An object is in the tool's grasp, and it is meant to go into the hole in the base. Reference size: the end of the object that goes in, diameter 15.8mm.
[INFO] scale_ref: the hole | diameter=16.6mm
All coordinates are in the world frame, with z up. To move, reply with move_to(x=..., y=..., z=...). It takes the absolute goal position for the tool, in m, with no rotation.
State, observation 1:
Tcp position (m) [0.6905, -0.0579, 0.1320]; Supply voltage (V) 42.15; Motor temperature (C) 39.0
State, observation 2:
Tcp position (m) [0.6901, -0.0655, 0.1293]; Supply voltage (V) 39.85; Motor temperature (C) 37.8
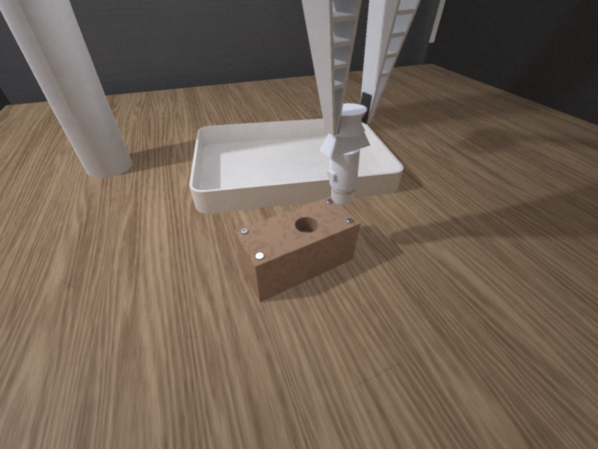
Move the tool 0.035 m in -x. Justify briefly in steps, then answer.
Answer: Now at [0.6901, -0.0655, 0.1293]
Move by [-0.0350, 0.0000, 0.0000]
x: 0.6901 - 0.0350 = 0.6551
y: -0.0655 + 0.0000 = -0.0655
z: 0.1293 + 0.0000 = 0.1293
So: move_to(x=0.6551, y=-0.0655, z=0.1293)
